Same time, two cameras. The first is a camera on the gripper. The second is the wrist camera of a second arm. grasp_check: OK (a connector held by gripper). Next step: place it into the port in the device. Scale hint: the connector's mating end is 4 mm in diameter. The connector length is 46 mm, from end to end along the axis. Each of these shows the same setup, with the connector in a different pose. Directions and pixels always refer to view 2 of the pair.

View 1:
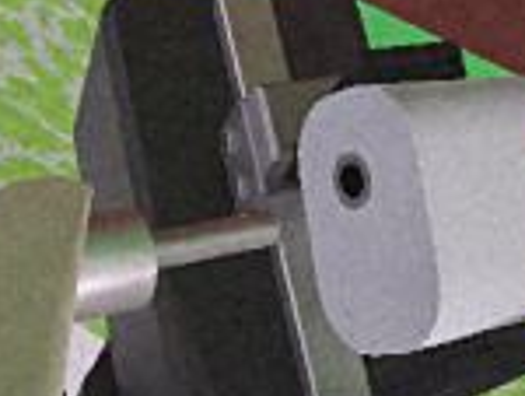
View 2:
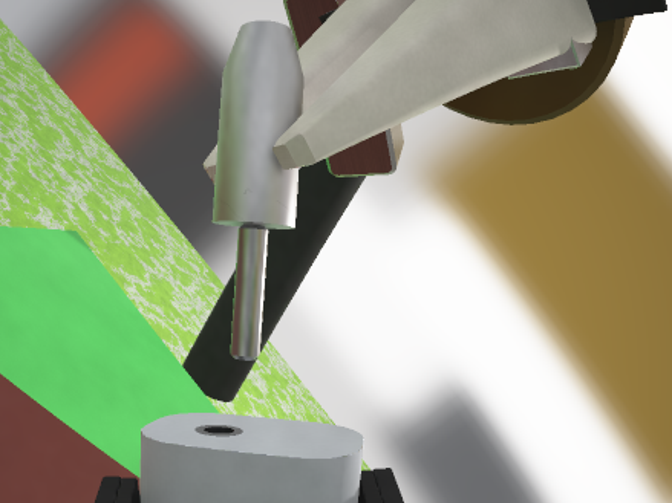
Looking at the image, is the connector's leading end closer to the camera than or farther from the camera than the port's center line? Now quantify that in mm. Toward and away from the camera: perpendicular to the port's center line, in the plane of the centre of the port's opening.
3 mm closer

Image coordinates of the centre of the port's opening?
[219, 430]

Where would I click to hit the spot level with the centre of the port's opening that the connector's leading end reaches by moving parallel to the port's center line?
[241, 436]

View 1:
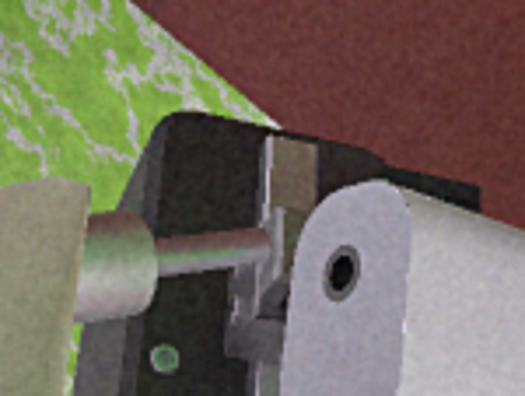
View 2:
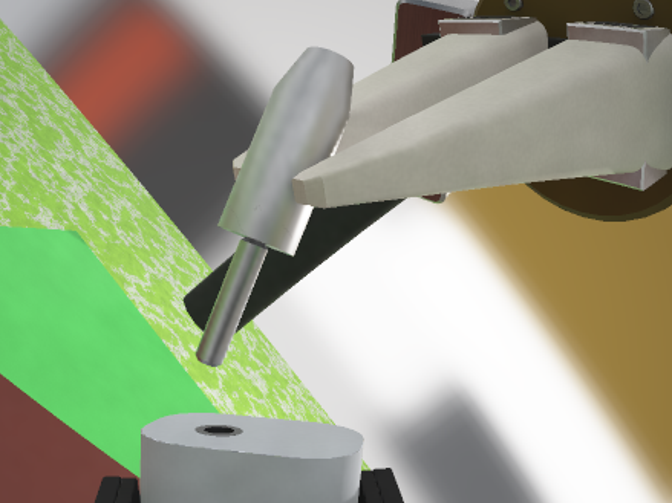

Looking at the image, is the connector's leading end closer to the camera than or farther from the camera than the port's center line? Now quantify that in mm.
2 mm closer

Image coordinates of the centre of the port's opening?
[219, 430]

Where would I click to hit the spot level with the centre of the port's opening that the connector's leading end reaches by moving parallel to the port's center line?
[204, 432]

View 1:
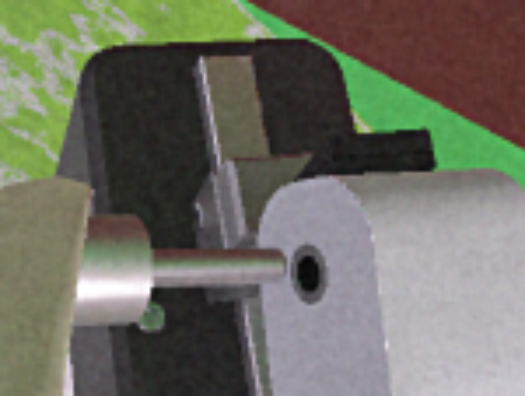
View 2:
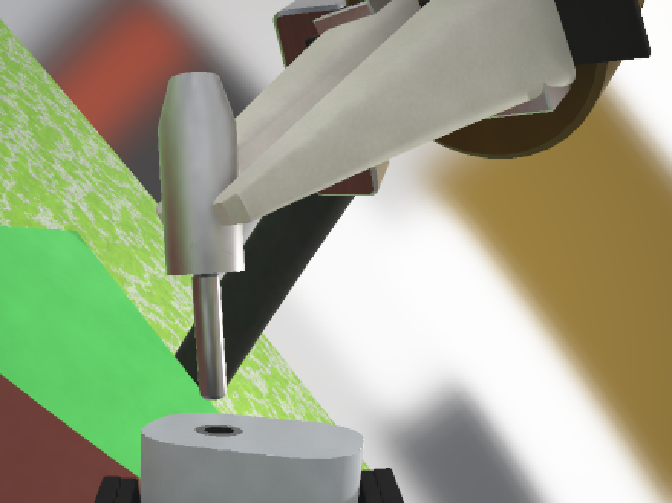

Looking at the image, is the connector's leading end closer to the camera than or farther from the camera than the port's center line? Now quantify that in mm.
1 mm farther

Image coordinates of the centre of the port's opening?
[219, 430]

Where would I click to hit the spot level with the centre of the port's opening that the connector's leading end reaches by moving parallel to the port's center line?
[212, 428]

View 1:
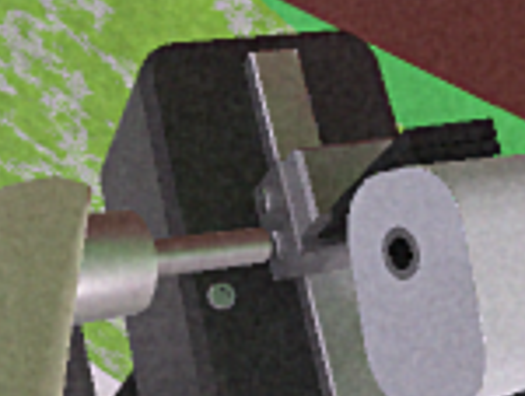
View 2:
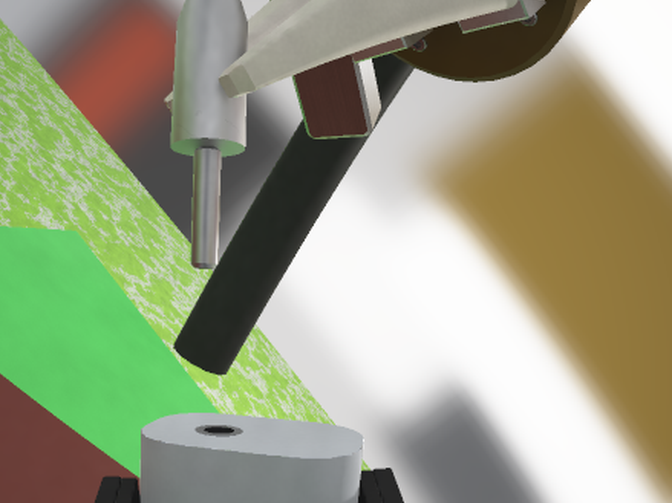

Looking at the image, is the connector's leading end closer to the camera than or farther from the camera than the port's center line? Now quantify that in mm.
3 mm farther

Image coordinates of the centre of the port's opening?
[219, 430]

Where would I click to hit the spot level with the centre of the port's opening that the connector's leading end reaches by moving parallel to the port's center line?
[198, 424]

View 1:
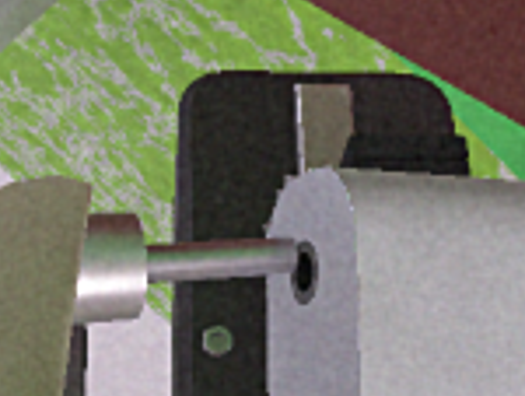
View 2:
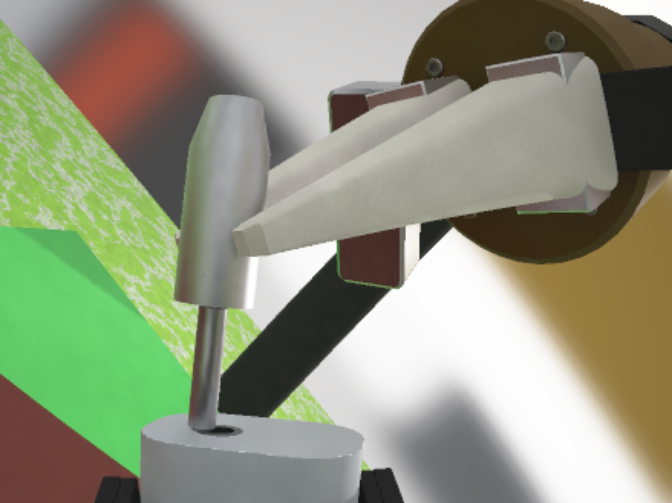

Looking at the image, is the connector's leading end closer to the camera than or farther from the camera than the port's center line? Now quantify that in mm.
1 mm closer

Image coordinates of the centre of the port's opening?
[219, 430]

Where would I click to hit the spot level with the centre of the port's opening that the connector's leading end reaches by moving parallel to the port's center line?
[201, 431]
